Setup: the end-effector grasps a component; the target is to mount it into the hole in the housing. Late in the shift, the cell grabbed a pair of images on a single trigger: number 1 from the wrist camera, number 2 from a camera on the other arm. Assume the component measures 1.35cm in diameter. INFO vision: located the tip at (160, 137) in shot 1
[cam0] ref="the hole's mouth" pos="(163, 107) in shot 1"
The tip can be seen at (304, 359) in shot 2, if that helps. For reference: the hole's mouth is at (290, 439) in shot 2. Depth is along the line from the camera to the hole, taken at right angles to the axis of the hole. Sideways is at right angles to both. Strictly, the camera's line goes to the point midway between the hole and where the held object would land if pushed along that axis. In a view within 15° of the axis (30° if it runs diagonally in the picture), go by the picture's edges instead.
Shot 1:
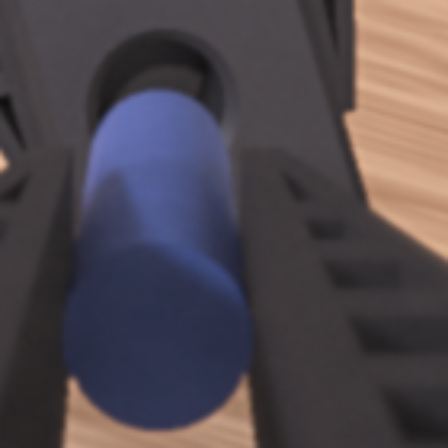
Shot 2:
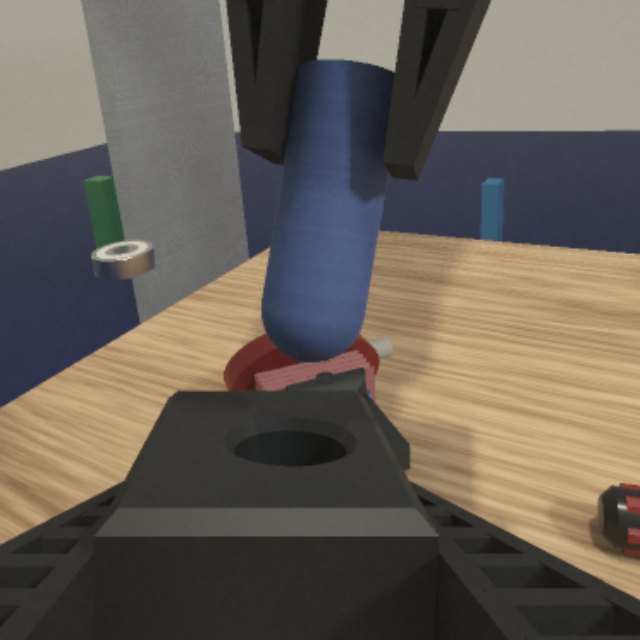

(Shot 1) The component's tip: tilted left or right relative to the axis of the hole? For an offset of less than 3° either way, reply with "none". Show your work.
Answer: Tip at (160, 137)
30 mm back along its center line: (157, 285)
If it were straight, that would be at (215, 257)
The difference has a component of 64.0 px left
At about 13.17 px/mm, that's 64.0 / 13.17 = 4.9 mm
Its rear end leans asin(4.9 / 30) = 9° that way, so its tip points right
So: right
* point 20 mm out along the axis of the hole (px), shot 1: (193, 166)
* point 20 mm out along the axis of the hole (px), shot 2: (290, 288)
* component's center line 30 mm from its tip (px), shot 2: (341, 131)
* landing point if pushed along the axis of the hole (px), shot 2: (304, 440)
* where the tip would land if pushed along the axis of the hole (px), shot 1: (146, 108)
